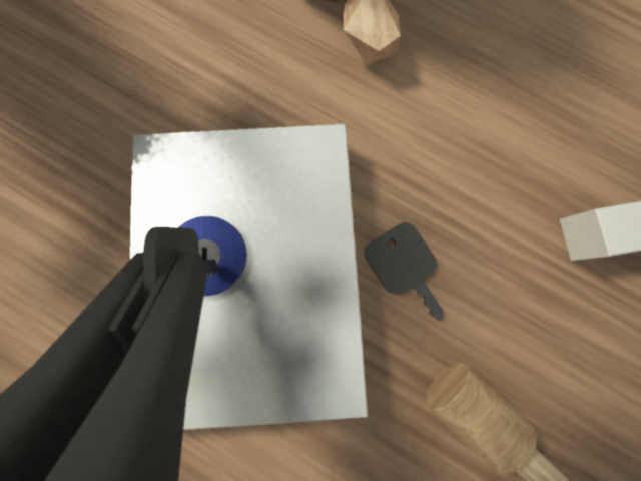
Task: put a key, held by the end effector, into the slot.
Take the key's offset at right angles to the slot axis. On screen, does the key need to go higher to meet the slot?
Yes
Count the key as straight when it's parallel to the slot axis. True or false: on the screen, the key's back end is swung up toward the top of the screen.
False
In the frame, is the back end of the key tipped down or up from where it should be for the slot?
down
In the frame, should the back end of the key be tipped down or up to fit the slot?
up
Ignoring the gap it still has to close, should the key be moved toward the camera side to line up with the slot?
No
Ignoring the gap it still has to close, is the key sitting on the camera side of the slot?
Yes
